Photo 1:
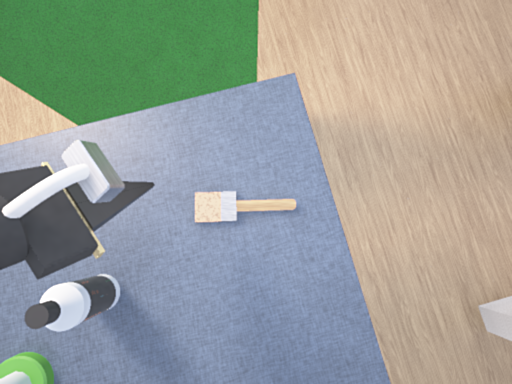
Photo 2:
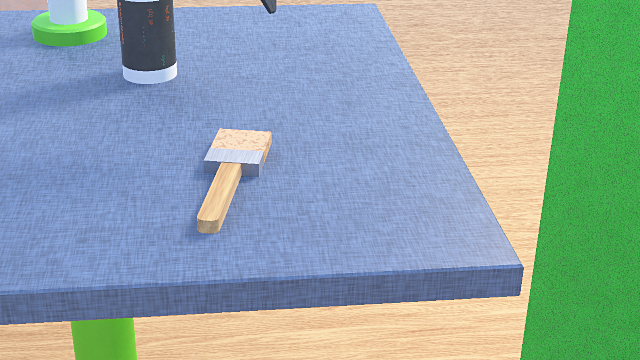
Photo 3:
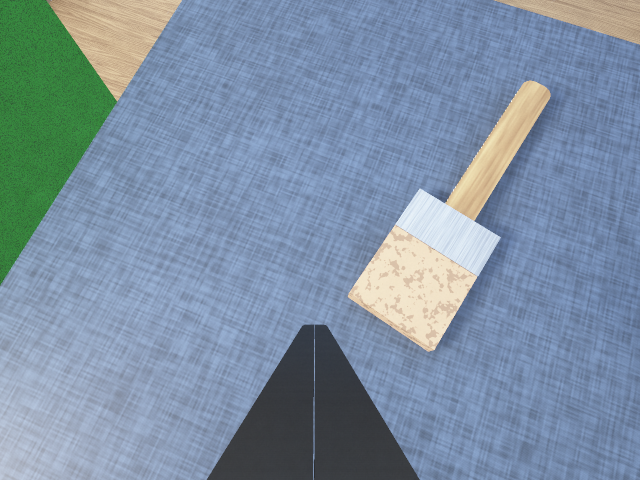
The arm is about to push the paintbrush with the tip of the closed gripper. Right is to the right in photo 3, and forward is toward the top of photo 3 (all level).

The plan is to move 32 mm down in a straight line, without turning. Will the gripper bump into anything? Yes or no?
No
